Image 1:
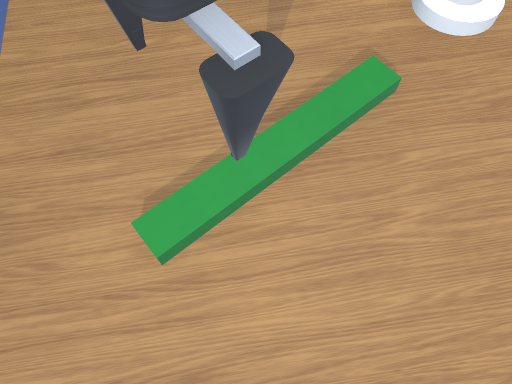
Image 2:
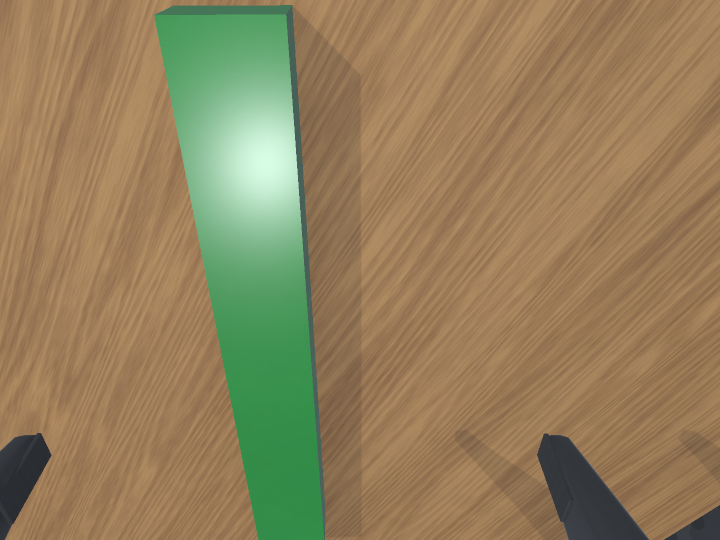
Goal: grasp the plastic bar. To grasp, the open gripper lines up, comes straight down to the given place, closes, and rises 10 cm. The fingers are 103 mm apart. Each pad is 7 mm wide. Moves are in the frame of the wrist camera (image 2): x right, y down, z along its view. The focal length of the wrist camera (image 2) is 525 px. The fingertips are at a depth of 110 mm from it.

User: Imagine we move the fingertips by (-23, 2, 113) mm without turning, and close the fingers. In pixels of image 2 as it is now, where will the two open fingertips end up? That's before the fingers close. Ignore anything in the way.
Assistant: (152, 360) and (396, 361)

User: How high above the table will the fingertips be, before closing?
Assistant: 11 mm

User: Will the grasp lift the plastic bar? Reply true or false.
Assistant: true
